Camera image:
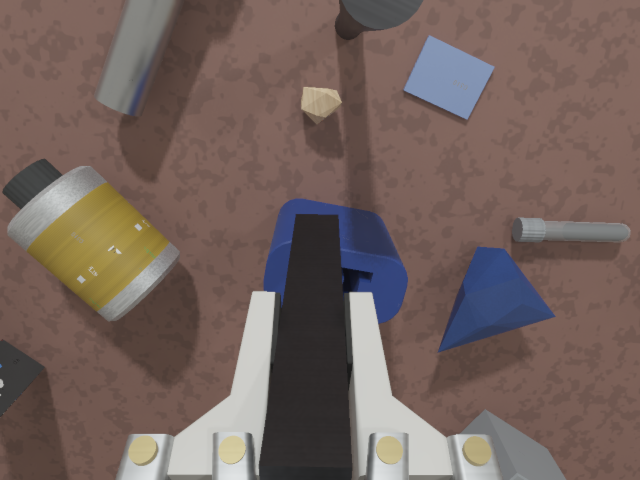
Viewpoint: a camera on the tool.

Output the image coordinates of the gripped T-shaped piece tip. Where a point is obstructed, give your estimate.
[316, 233]
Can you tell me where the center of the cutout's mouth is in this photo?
[350, 286]
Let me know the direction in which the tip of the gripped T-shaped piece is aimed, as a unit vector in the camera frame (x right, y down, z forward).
[0.01, -0.45, 0.89]
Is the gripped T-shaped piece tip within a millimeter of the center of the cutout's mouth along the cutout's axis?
no
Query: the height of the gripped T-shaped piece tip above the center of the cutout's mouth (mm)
9
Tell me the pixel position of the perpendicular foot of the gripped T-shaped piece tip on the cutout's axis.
[352, 298]
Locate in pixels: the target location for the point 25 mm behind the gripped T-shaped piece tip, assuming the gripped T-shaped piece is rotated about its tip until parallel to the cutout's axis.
[317, 262]
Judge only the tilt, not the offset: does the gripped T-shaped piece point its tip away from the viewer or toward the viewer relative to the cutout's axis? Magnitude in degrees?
7° toward
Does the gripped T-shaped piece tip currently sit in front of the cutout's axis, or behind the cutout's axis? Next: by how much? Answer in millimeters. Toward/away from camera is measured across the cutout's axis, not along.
26 mm in front
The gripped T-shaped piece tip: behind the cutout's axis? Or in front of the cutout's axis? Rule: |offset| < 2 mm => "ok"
in front
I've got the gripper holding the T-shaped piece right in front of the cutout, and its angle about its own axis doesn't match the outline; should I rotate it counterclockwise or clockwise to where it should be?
Rotate it 10° clockwise.
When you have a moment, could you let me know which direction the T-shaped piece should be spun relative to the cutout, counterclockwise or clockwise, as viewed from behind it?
Clockwise
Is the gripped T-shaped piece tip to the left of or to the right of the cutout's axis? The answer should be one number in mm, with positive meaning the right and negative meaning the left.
-10
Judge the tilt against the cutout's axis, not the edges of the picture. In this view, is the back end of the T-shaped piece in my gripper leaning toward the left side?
Yes
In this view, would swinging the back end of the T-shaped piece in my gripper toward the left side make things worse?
Yes
